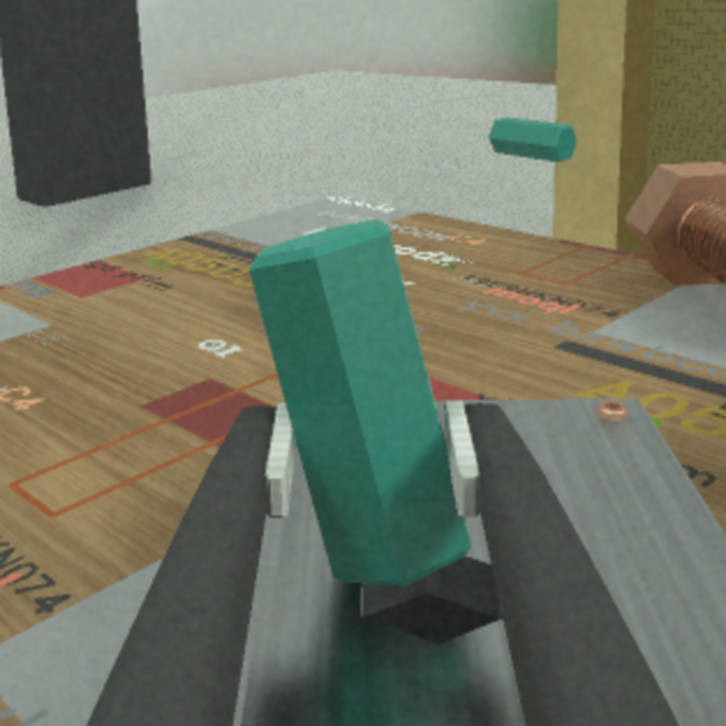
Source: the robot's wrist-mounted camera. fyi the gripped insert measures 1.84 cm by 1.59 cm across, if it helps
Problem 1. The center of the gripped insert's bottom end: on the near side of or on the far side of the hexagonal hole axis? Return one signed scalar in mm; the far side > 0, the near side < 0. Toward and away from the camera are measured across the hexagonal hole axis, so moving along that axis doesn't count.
1.4
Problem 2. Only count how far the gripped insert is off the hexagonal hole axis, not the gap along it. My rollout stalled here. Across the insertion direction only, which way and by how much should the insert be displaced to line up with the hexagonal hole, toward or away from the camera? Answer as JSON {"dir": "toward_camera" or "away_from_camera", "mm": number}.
{"dir": "toward_camera", "mm": 1.4}
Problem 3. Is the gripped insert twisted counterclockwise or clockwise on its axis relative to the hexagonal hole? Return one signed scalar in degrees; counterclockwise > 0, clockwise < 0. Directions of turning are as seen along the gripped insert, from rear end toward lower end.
0
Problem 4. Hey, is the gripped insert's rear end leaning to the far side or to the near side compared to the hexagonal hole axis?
Far side
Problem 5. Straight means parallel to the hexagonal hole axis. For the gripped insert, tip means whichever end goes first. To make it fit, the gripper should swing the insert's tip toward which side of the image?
Left
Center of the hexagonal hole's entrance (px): (431, 590)
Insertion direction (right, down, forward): [0.04, 0.97, 0.25]
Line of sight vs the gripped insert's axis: 66°
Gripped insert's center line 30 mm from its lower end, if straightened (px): (399, 311)
